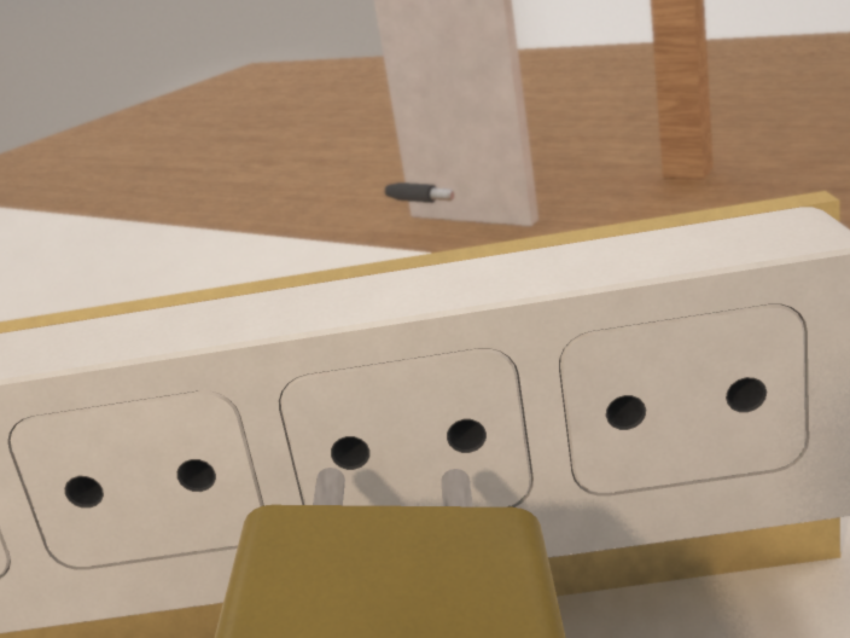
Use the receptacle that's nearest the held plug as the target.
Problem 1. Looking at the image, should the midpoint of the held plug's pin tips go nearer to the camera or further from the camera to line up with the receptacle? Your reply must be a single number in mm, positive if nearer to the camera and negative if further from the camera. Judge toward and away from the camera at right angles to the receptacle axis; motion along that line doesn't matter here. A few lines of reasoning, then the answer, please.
Tip at (393, 478), receptacle at (408, 444)
Gap along the axis ≈ 8.0 mm
Pushed straight in, it lands at (392, 447)
Its miss has a component of 2.3 px further from the camera
Scale that way ≈ 5.29 px/mm
Offset = 2.3 / 5.29 = 0.4 mm
Answer: 0.4

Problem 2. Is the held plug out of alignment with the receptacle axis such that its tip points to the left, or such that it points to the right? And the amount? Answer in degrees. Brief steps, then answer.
Tip at (393, 478)
20 mm back along its center line: (391, 574)
If it were straight, that would be at (393, 574)
The difference has a component of 2.3 px to the left
At about 7.62 px/mm, that's 2.3 / 7.62 = 0.3 mm
Its back end leans asin(0.3 / 20) = 1° that way, so its tip points to the right
Answer: Right, 1°

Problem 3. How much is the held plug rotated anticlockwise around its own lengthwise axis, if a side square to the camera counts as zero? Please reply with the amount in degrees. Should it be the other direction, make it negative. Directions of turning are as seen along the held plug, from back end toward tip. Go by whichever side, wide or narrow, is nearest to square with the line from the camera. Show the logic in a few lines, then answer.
Across its tip, its midline runs from (317, 477) to (469, 479)
Square to the camera, that would run from (317, 476) to (468, 479)
So it's rolled about 1° anticlockwise
Answer: 1

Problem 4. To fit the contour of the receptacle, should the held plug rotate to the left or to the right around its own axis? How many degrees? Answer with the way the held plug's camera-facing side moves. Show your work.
Across its tip, its midline runs from (317, 477) to (469, 479)
Matched to the receptacle, that would run from (318, 488) to (468, 468)
So it's rolled about 10° to the right
Answer: Left, 10°

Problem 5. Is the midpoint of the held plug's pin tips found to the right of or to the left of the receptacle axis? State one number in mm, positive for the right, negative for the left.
-2.5

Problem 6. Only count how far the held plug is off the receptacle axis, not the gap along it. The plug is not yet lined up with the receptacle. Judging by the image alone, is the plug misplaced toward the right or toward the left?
Toward the left
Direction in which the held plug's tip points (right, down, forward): [0.02, -0.33, 0.94]
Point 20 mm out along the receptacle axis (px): (411, 529)
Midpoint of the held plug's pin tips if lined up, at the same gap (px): (409, 475)
